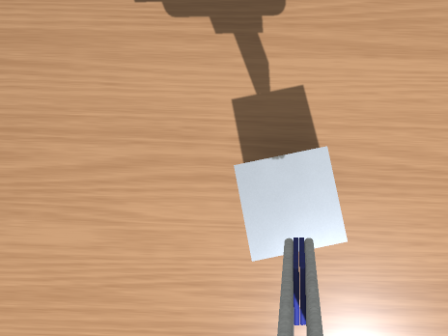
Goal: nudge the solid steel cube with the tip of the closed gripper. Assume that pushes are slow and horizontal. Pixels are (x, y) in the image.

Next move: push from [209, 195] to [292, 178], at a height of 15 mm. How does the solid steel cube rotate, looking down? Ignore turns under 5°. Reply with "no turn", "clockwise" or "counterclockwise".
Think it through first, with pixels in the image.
In the image, it goes mostly right.
The center of mass is at [291, 197].
The push's line passes above the center of mass.
Pushing right, above the center of mass, turns it clockwise.
Answer: clockwise
